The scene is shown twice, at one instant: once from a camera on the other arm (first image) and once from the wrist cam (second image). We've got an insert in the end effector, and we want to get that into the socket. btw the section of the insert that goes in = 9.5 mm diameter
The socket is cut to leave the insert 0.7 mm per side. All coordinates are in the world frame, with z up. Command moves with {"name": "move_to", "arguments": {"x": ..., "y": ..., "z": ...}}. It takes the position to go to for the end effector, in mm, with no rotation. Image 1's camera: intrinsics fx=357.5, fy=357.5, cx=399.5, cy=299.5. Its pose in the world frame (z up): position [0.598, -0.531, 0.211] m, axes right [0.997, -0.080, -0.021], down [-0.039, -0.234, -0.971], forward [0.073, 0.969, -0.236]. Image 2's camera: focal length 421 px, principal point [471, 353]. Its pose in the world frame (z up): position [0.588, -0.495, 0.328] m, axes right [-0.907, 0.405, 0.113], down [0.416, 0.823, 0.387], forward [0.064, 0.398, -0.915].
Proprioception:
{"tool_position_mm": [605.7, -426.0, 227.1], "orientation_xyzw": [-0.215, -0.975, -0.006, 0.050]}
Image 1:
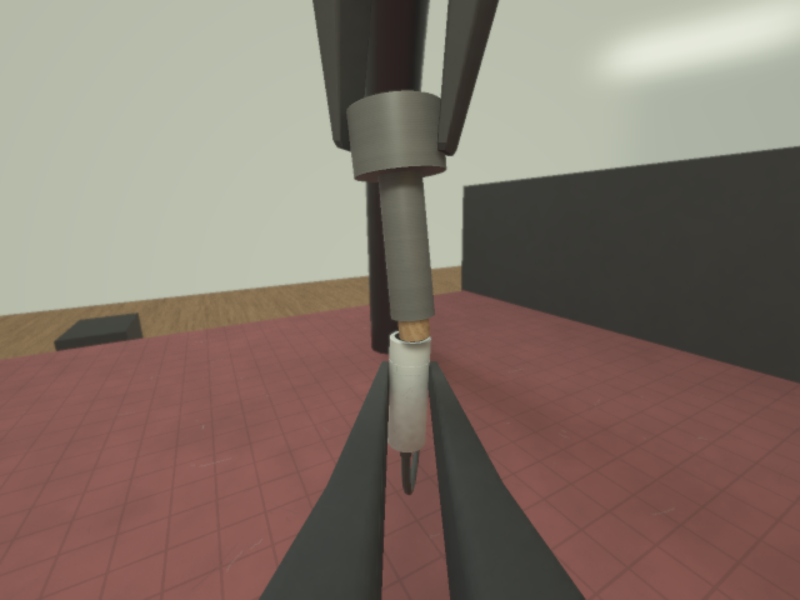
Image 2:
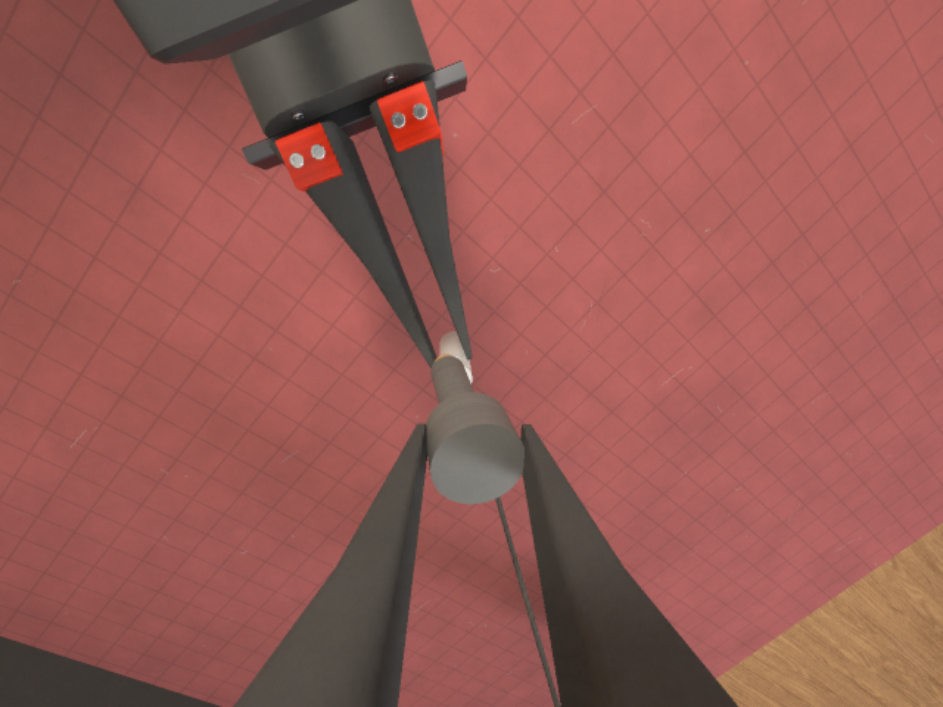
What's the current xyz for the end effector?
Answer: [605.7, -426.0, 227.1]
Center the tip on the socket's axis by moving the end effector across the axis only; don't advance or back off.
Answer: {"name": "move_to", "arguments": {"x": 605.6, "y": -416.1, "z": 227.2}}
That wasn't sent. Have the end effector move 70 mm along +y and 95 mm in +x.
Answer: {"name": "move_to", "arguments": {"x": 700.7, "y": -356.0, "z": 227.1}}
